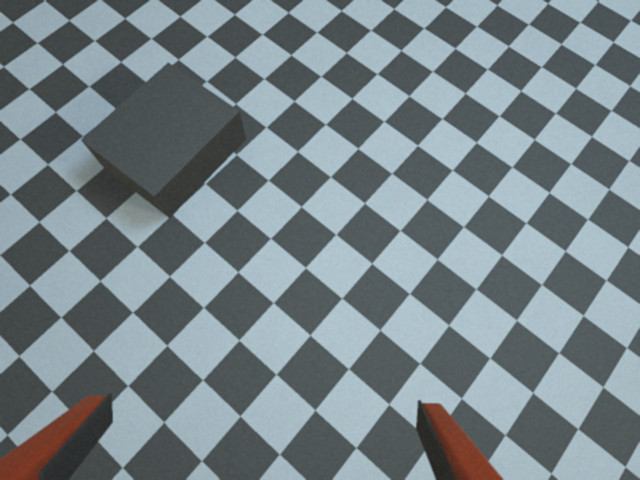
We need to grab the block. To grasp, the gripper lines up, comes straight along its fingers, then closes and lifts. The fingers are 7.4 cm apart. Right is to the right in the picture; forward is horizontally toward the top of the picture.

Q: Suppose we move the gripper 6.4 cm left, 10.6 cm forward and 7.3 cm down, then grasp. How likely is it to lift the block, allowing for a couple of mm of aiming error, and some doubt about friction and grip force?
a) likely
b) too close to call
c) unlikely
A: c

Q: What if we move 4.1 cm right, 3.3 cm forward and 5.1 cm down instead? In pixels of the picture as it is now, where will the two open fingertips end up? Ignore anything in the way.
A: [290, 315] and [487, 320]

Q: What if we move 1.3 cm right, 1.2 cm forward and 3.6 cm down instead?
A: [201, 368] and [427, 374]
